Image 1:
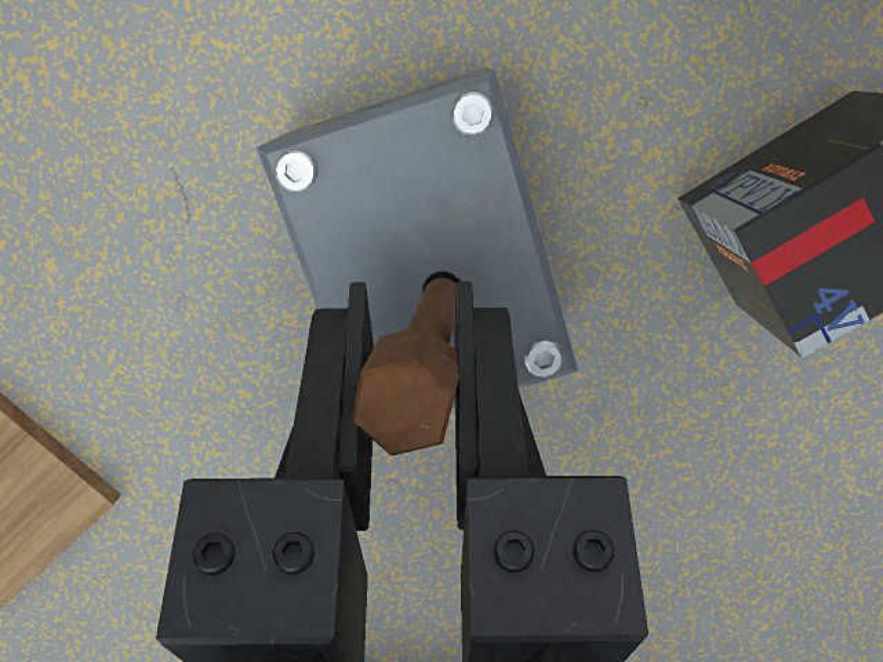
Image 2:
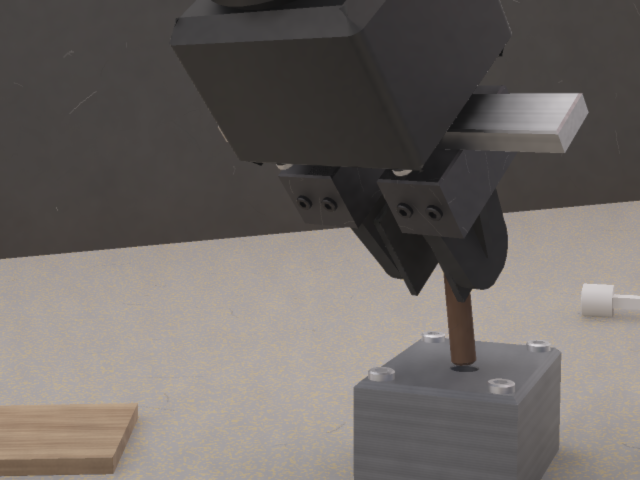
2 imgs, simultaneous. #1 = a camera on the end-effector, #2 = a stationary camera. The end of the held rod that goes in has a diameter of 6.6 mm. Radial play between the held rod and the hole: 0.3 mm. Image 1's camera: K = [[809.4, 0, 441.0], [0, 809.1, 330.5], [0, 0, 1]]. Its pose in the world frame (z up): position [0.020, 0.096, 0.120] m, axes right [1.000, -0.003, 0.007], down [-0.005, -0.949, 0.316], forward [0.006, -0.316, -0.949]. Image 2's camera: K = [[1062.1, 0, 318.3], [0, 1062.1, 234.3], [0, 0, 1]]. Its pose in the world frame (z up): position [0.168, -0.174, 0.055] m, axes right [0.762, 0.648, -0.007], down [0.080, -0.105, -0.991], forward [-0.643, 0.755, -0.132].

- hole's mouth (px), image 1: (443, 292)
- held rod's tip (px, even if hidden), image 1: (443, 295)
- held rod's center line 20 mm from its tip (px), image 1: (429, 332)
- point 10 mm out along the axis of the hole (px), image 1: (443, 308)
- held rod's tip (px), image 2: (464, 363)
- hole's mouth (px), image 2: (464, 368)
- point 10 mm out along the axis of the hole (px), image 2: (464, 330)
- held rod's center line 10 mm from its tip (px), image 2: (460, 326)
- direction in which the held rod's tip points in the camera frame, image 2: [0.10, 0.99, 0.07]
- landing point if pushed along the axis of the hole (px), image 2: (464, 368)
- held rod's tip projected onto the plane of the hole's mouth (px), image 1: (443, 293)

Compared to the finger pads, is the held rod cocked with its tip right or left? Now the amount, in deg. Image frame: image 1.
6° right

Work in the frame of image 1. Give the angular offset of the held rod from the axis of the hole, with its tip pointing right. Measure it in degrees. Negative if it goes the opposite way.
6

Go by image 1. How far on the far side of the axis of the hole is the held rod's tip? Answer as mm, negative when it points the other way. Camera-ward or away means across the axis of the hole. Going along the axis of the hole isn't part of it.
0.2

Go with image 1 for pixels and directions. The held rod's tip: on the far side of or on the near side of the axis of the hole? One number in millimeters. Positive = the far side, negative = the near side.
0.2

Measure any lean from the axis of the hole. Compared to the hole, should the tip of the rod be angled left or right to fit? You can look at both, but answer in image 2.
Left.

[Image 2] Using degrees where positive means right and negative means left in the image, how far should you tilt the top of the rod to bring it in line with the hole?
6°
